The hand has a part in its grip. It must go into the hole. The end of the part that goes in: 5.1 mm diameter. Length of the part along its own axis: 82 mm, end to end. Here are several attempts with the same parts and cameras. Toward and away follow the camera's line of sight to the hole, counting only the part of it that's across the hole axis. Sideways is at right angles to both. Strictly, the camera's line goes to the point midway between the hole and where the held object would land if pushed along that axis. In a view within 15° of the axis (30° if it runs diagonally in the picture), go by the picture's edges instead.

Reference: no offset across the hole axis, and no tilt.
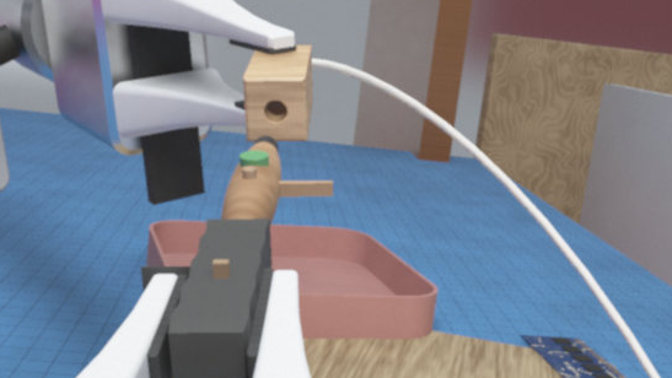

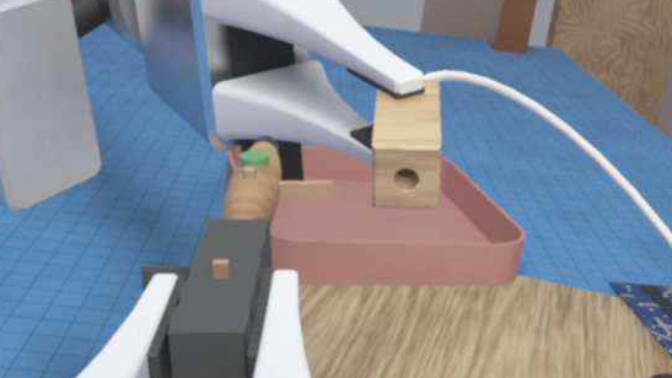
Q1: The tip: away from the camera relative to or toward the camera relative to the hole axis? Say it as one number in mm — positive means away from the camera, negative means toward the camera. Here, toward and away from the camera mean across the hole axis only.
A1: -3.9
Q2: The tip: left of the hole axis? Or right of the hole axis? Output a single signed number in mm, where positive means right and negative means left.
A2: -30.0
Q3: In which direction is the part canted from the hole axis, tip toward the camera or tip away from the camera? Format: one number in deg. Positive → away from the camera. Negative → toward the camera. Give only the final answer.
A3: +10
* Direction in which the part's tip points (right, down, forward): [0.01, -0.38, 0.93]

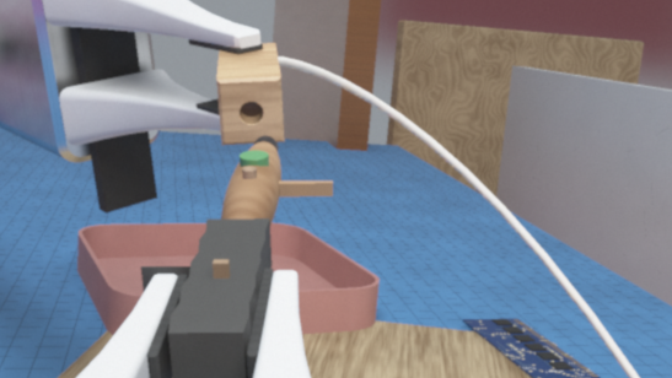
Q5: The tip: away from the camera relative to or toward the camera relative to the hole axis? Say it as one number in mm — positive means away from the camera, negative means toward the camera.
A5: +1.1
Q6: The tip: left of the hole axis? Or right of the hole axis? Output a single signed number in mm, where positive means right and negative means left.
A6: +2.7
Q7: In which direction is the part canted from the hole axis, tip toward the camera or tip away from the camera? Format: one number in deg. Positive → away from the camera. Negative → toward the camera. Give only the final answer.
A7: +1
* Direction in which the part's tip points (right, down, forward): [0.01, -0.38, 0.93]

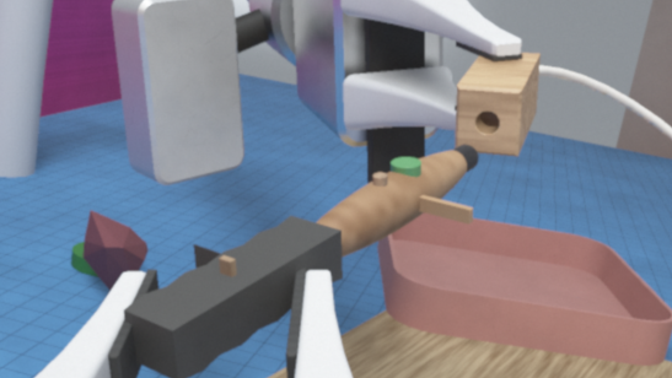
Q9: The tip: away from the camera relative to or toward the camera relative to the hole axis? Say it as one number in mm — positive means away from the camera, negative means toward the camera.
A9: -2.5
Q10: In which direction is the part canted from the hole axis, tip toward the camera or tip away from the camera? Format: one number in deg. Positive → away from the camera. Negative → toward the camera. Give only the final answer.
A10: -9
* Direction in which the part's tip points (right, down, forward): [0.60, -0.33, 0.73]

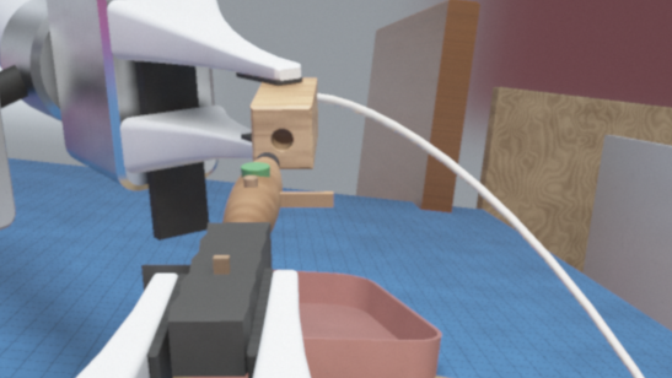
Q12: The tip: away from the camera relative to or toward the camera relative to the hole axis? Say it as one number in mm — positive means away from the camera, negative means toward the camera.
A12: -1.2
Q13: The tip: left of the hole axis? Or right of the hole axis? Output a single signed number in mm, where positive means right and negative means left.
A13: -1.5
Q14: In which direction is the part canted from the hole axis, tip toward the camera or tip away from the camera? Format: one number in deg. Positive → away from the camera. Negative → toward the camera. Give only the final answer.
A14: 0
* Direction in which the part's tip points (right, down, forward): [0.02, -0.32, 0.95]

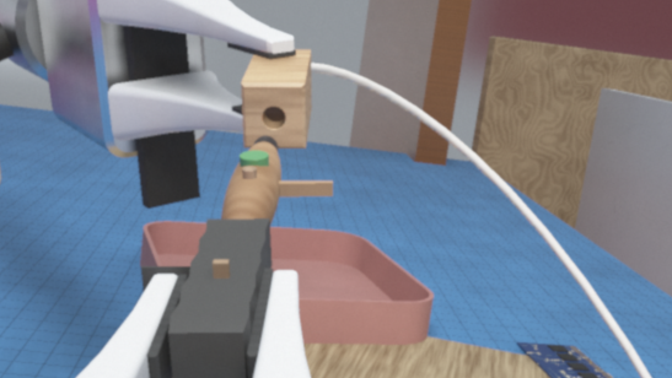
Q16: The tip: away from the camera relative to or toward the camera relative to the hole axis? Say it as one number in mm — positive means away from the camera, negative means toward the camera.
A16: 0.0
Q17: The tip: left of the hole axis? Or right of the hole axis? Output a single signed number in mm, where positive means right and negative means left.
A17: 0.0
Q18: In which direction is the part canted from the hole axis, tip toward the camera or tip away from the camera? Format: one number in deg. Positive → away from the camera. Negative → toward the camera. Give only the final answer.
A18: 0
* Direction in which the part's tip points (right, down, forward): [0.01, -0.38, 0.93]

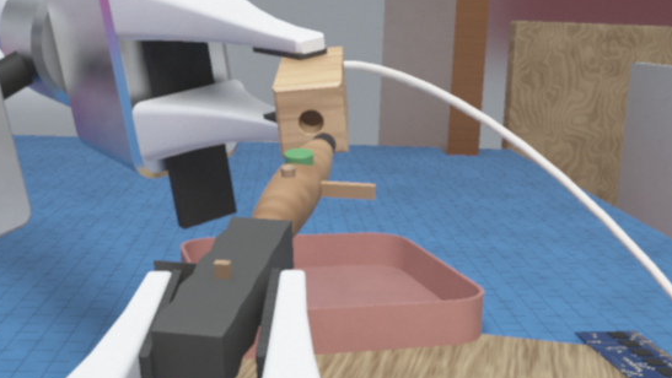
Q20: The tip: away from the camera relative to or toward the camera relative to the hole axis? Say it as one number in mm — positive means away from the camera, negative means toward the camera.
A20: +2.0
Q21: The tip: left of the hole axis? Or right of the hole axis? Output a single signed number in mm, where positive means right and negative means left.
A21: +3.3
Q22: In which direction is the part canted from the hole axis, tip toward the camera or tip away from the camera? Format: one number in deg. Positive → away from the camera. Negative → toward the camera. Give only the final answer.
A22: -2
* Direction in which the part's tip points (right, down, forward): [0.19, -0.39, 0.90]

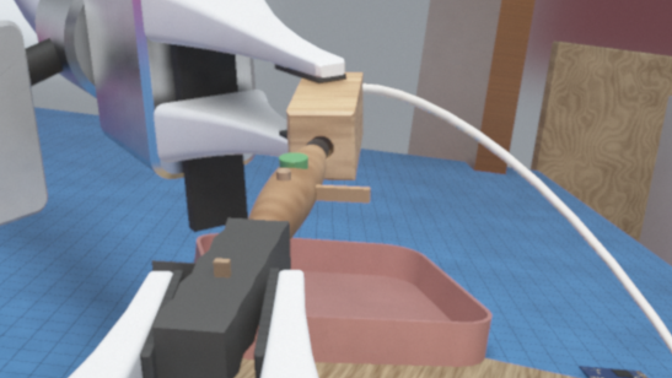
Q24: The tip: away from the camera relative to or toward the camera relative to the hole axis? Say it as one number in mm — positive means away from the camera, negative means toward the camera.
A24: -1.7
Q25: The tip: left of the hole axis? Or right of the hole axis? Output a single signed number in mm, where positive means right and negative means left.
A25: -0.6
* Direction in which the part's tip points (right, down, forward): [0.17, -0.37, 0.91]
